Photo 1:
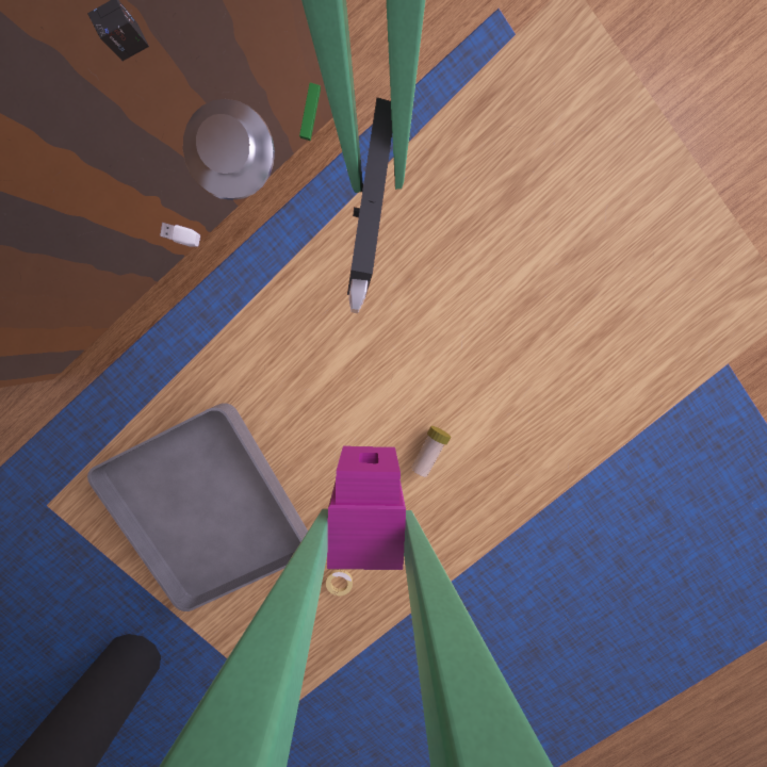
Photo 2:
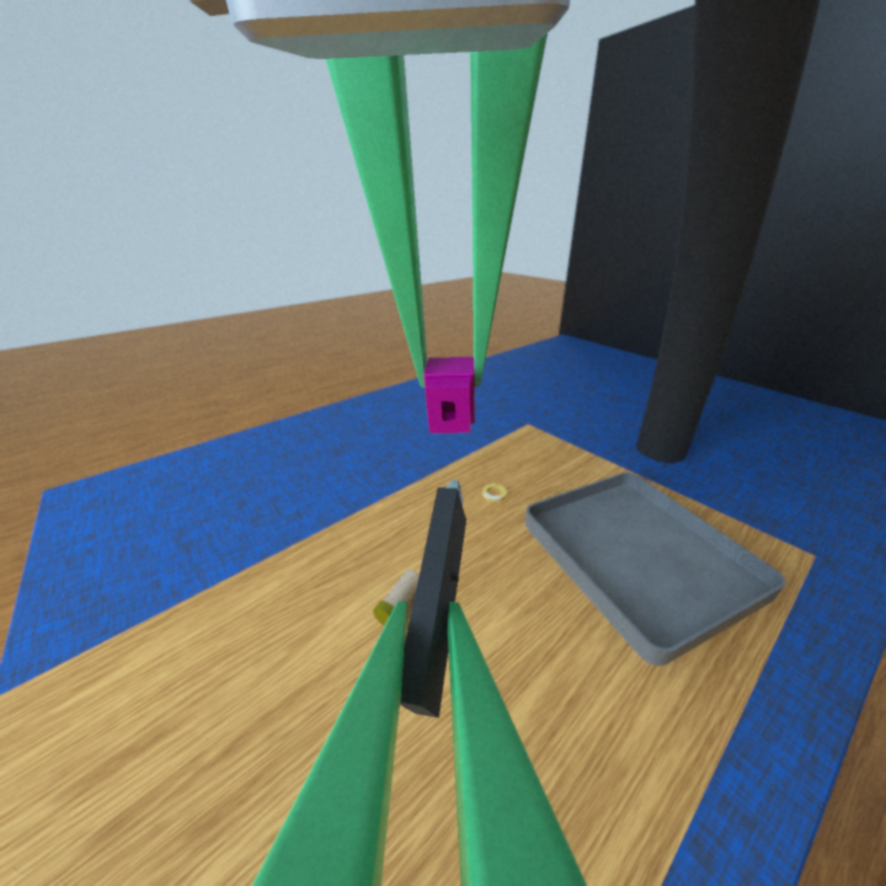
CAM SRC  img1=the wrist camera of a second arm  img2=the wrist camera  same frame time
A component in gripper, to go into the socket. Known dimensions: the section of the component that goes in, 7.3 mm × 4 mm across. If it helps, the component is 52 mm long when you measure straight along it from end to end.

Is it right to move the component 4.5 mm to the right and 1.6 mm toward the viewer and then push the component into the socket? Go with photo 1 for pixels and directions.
Not yet. Swing the component's tail end 6 degrees to the left and 14 degrees toward the viewer, pivoting on its leading end. Turn it 6 degrees clockwise, as seen from its tail end. Then make that move, and push it straight in.
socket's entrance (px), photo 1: (368, 457)
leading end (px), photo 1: (355, 311)
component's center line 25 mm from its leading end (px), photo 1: (368, 218)
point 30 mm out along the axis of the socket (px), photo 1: (372, 341)
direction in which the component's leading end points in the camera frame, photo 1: [-0.13, 0.98, -0.13]
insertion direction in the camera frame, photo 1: [-0.04, 0.99, 0.13]
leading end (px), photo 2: (456, 483)
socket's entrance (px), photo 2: (448, 411)
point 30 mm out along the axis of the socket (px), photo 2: (441, 463)
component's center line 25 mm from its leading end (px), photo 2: (441, 571)
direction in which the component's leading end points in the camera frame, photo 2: [0.16, -0.75, 0.64]
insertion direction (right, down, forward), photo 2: [0.08, -0.57, 0.82]
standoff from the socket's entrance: 37.2 mm
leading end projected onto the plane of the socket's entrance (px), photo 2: (461, 414)
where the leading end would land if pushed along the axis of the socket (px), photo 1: (351, 455)

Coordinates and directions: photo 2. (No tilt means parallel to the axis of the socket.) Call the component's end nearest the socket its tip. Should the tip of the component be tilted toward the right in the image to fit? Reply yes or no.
no

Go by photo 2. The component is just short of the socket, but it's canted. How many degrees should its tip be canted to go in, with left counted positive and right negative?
+4°

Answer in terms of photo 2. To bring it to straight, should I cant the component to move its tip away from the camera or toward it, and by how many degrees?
Tip away from the camera, 15°
